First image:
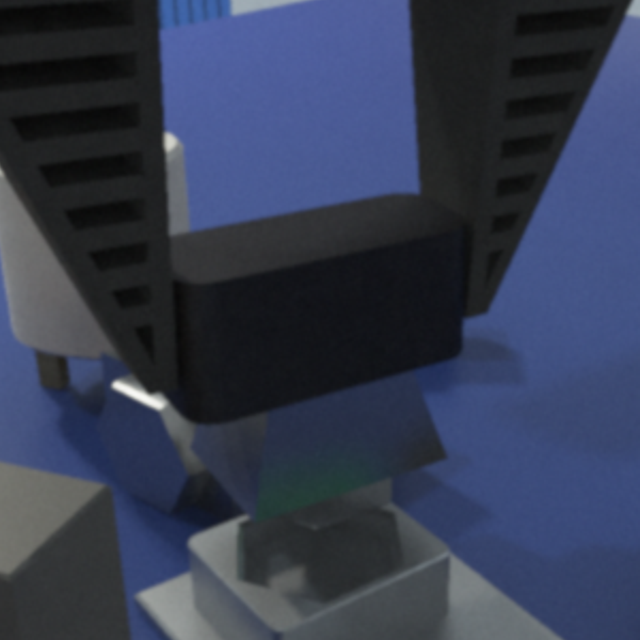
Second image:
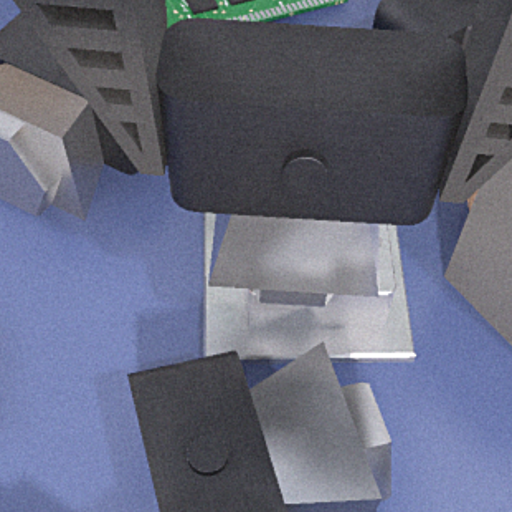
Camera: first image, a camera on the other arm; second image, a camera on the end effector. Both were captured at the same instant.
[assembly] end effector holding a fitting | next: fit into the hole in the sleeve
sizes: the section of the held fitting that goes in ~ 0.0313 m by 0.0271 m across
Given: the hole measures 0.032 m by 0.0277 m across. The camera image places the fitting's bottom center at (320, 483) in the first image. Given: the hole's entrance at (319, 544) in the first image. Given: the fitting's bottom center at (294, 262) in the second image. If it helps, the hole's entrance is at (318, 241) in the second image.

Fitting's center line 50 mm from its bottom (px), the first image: (311, 240)
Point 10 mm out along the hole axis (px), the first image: (317, 499)
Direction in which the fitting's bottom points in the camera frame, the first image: [-0.04, 0.89, 0.46]
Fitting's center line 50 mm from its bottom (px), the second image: (312, 72)
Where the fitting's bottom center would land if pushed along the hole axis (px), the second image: (293, 275)
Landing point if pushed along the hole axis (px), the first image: (320, 504)
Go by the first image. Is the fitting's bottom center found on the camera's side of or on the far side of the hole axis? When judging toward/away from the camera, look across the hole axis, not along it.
Far side
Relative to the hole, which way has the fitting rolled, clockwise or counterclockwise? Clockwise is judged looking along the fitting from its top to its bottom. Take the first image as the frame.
Clockwise
